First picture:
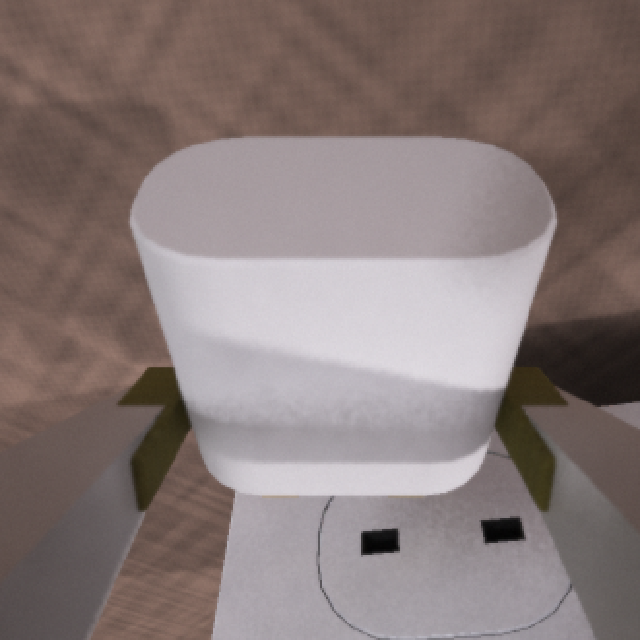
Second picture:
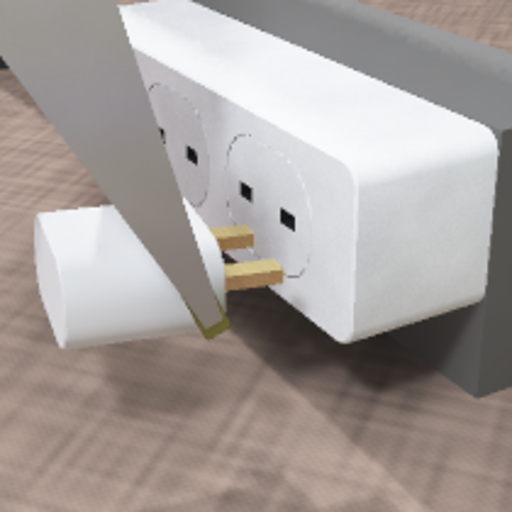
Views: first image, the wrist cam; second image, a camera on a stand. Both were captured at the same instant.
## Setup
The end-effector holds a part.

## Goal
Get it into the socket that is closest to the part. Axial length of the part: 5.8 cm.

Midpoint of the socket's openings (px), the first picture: (440, 535)
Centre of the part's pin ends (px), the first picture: (343, 489)
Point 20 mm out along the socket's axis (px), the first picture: (430, 471)
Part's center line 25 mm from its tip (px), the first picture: (343, 397)
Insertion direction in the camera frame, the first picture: [0.19, 0.69, 0.70]
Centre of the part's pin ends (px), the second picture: (265, 252)
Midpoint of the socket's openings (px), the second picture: (266, 205)
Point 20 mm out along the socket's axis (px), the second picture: (203, 221)
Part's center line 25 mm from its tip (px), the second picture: (174, 263)
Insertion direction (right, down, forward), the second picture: [0.90, -0.21, 0.38]
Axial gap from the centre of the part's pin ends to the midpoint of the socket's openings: 1.00 cm
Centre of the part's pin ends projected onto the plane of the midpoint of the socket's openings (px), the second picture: (297, 244)
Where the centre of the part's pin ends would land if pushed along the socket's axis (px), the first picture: (353, 518)
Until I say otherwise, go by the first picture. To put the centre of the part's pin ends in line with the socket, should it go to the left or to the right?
Right
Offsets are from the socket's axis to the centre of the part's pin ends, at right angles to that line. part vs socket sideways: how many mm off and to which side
14.8 mm, left
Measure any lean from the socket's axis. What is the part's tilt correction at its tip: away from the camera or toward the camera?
The tip needs 4° toward the camera.
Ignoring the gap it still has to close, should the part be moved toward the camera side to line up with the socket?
Yes
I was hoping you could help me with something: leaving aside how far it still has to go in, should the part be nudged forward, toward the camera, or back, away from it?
forward
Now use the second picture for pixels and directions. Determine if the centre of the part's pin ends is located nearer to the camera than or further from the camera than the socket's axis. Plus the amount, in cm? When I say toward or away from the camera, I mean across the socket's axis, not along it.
Nearer, 1.12 cm
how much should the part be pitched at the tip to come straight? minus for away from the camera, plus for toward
-9°
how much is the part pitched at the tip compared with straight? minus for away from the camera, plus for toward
+9°
